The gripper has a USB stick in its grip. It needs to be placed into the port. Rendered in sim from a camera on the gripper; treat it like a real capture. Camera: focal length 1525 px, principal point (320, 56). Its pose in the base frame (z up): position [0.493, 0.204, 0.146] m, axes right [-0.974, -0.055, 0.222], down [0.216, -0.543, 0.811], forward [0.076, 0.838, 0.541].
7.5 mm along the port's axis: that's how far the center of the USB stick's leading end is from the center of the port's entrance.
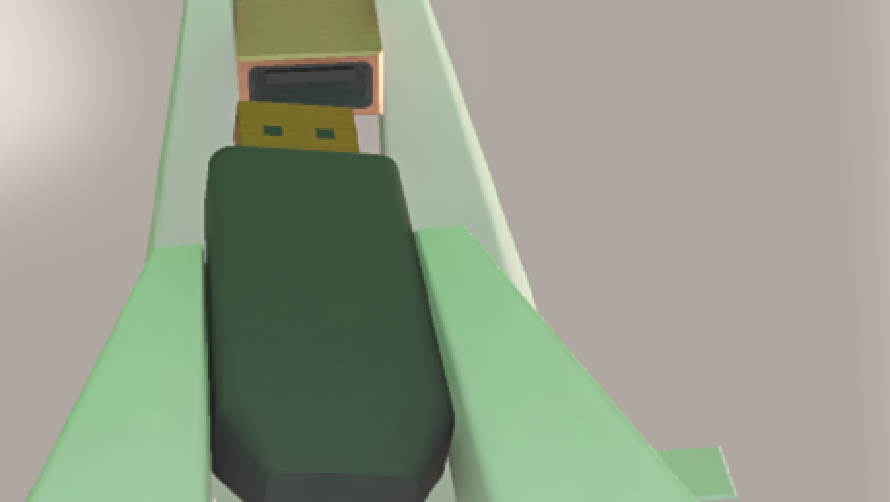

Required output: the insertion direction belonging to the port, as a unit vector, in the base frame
[0.00, 1.00, 0.04]
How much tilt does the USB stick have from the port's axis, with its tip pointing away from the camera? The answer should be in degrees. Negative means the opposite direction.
1
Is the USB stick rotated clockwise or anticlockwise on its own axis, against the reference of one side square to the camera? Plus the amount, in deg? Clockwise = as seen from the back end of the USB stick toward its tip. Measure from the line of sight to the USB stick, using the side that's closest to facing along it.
13° clockwise
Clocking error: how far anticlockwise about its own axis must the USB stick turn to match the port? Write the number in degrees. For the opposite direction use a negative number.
9
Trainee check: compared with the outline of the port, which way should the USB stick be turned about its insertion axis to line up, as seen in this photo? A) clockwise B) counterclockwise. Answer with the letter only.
B
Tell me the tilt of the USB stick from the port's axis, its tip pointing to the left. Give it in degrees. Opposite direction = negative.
2
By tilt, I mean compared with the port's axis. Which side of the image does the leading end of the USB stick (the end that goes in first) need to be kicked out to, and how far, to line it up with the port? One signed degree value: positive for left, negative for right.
-2°
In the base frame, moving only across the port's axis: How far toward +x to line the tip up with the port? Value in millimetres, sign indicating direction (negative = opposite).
-2.0
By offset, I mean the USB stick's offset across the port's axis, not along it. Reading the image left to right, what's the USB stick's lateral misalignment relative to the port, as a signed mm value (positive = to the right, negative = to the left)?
-2.1 mm
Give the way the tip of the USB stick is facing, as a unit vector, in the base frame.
[0.04, 1.00, 0.05]
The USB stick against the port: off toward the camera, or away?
toward the camera
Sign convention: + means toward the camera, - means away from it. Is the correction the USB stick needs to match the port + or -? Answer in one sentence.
The correction is -.
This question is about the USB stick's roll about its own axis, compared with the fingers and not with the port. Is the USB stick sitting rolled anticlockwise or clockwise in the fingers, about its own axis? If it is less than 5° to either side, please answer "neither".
Clockwise
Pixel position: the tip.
(292, 121)
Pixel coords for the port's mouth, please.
(310, 87)
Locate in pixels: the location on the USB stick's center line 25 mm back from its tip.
(311, 269)
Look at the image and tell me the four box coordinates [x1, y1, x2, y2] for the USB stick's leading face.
[232, 99, 352, 143]
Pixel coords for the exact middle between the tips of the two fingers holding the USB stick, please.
(310, 262)
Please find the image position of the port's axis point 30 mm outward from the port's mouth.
(324, 262)
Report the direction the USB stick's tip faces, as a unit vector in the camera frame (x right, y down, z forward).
[-0.08, -0.49, 0.87]
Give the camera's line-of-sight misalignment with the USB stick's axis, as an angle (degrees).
32
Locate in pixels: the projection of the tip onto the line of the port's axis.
(313, 125)
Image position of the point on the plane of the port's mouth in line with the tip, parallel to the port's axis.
(290, 83)
